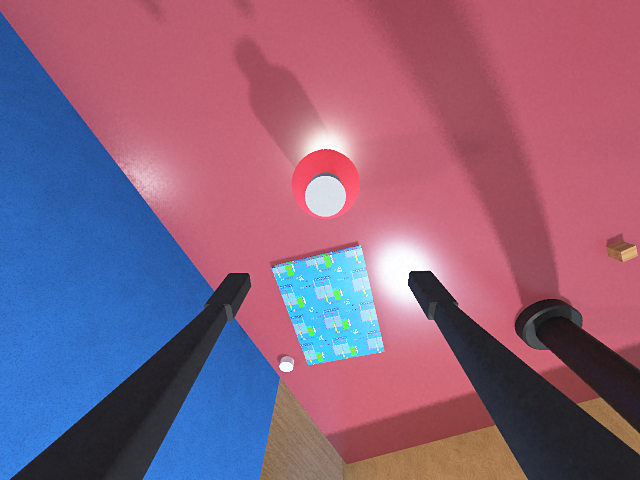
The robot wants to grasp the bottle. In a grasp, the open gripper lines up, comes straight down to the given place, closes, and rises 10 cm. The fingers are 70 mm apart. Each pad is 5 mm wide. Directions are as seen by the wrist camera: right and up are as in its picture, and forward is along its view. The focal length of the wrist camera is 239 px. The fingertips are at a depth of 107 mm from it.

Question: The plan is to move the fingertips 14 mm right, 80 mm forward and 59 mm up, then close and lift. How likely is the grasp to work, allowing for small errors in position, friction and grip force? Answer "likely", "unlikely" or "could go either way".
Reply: likely

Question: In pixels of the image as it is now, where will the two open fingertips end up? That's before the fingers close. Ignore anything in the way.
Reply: (298, 188) and (388, 185)

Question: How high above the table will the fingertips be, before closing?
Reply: 144 mm

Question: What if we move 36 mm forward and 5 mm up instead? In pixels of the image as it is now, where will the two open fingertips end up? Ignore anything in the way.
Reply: (268, 261) and (385, 260)

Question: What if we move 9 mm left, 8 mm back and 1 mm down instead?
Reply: (222, 286) and (392, 284)

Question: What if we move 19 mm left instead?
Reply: (207, 280) and (363, 278)
